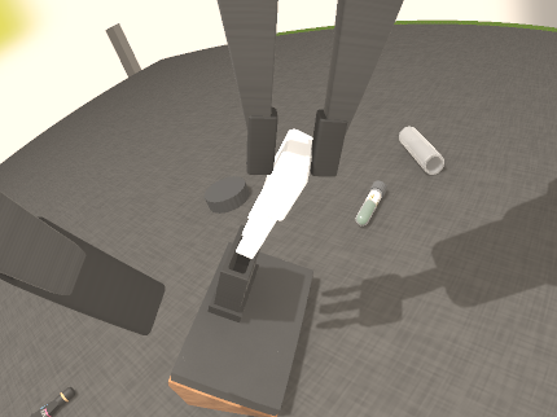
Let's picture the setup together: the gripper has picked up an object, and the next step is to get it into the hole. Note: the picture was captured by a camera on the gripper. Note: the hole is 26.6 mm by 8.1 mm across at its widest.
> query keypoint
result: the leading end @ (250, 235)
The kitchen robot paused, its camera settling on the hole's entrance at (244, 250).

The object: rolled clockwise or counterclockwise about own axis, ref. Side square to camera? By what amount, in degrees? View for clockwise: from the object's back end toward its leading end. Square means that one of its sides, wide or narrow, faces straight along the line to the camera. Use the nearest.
9° counterclockwise
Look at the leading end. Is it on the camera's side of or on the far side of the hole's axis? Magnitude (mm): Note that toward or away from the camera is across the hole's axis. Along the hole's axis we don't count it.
5.6 mm to the camera's side
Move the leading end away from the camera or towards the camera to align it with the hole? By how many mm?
5.6 mm away
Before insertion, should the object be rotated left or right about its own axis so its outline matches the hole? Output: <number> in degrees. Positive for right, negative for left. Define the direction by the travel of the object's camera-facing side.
-2
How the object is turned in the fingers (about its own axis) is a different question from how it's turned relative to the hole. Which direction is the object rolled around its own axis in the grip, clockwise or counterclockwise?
Clockwise
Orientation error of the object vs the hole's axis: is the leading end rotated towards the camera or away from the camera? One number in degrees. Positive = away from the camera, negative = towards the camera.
0
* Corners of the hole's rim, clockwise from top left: (244, 228), (260, 233), (244, 274), (227, 268)
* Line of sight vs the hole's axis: 41°
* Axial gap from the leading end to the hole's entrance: 16.4 mm
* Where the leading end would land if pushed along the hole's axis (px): (244, 260)
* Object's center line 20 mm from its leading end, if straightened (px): (260, 200)
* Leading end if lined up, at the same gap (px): (251, 225)
